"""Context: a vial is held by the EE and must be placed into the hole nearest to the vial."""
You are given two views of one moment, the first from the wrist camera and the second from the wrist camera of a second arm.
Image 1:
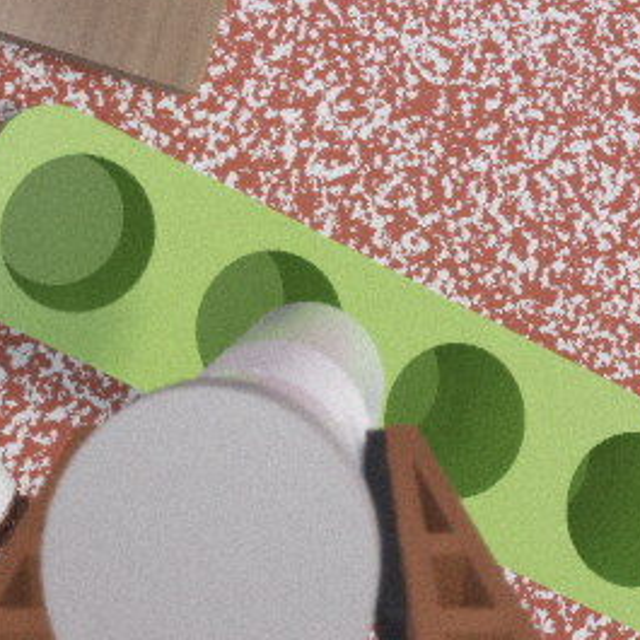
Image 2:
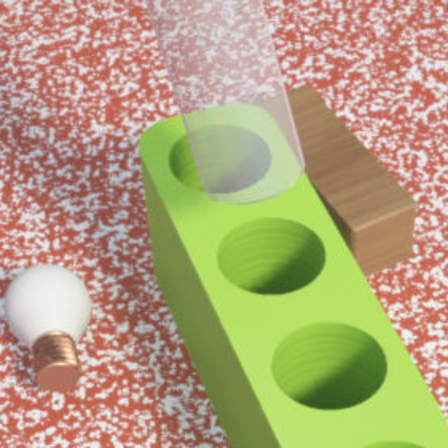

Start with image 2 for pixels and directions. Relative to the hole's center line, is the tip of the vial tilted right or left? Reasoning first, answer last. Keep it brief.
Tip at x=255, y=180
30 mm back along its center line: x=220, y=57
If it were straight, that would be at x=251, y=72
The difference has a component of 31.1 px left
At about 4.64 px/mm, that's 31.1 / 4.64 = 6.7 mm
Its rear end leans asin(6.7 / 30) = 13° that way, so its tip points right
So: right
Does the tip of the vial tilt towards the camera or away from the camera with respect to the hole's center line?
towards
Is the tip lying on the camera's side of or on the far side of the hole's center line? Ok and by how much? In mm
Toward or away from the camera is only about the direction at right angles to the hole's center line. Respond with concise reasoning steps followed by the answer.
Image 2: tip at x=255, y=180, hole at x=271, y=255
Image 1: tip at x=308, y=379, hole at x=270, y=328
Let g be the gap along the axis, d the offset away from image 2's camera, and s the offset to the right in image 2
s ≈ -3.1 mm
In image 2 it looks 17.1 mm out along the axis: 0.71 g + 0.7 d = 17.1
In image 1 it looks 9.0 mm out along the axis: 0.27 g - 0.93 d + 0.25 s = 9.0
Solving: g = 26.8 mm, d = -2.7 mm
So: 2.7 mm to the camera's side
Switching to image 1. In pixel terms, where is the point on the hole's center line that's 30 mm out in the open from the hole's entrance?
x=314, y=354
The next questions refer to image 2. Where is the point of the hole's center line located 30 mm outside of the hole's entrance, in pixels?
x=268, y=161
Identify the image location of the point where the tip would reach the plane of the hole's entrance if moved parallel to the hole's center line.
x=259, y=264
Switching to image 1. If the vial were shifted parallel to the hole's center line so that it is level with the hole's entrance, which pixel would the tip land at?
x=269, y=352
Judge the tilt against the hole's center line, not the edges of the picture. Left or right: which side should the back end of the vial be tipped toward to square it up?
Right
